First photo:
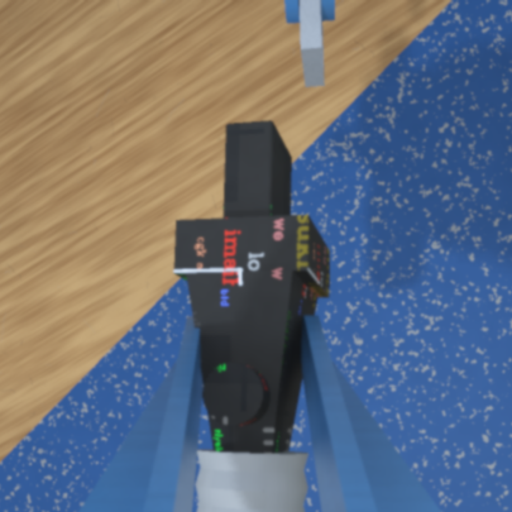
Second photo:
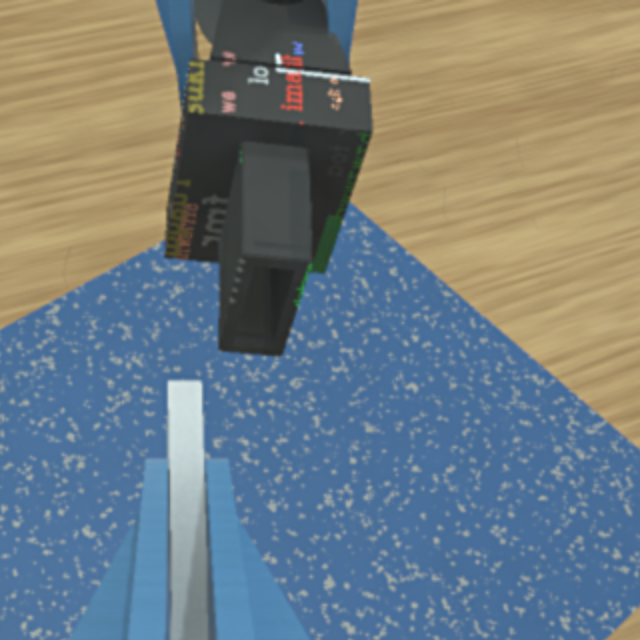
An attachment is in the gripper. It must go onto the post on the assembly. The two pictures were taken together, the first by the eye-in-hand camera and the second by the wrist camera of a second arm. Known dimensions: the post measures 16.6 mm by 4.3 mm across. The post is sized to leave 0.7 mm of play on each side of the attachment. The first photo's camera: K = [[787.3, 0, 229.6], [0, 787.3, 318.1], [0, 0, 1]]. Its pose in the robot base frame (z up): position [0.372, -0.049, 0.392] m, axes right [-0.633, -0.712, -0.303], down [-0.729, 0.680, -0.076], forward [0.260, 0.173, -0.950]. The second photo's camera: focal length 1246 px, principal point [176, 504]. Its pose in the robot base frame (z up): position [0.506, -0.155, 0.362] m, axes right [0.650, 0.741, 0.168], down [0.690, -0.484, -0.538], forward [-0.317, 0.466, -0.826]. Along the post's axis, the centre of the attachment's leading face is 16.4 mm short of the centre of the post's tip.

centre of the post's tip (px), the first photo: [313, 68]
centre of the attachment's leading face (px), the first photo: [260, 140]
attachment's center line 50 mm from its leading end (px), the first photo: [254, 375]
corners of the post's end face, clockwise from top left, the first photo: [300, 49], [321, 47], [324, 85], [305, 87]
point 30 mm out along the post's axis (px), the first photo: [317, 200]
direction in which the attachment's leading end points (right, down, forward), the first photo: [0.03, -0.99, 0.14]
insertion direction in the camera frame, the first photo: [-0.01, -0.98, 0.19]
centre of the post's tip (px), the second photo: [183, 413]
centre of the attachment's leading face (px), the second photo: [263, 309]
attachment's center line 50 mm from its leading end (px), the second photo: [260, 64]
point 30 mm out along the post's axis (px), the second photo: [179, 238]
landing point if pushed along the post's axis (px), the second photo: [268, 409]
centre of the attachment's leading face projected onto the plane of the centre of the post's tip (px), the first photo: [259, 70]
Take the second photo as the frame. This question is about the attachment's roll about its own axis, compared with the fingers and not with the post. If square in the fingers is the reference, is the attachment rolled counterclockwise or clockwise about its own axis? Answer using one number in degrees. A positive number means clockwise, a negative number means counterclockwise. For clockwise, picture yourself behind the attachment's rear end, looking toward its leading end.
-13
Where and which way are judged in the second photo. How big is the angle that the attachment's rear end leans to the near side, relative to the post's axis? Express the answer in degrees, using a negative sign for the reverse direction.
-3
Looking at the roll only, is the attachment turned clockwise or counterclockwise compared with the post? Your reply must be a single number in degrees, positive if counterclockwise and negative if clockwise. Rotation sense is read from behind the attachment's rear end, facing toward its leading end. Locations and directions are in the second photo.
6
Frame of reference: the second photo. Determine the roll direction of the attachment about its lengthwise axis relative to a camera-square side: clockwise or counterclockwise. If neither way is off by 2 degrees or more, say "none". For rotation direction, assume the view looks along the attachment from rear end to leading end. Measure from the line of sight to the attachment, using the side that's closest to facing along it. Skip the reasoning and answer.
counterclockwise
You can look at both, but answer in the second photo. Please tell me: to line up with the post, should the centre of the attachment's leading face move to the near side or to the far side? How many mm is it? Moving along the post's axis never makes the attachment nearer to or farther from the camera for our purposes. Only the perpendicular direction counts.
far side, 0.3 mm
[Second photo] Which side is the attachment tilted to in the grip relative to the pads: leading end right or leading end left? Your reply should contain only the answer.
left
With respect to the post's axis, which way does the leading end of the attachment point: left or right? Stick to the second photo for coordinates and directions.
left
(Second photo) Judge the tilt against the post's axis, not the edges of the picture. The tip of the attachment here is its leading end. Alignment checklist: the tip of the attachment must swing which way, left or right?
right
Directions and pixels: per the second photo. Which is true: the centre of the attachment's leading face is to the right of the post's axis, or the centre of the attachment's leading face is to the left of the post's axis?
right
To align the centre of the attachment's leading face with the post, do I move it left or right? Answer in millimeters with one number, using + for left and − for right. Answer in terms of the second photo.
11.6
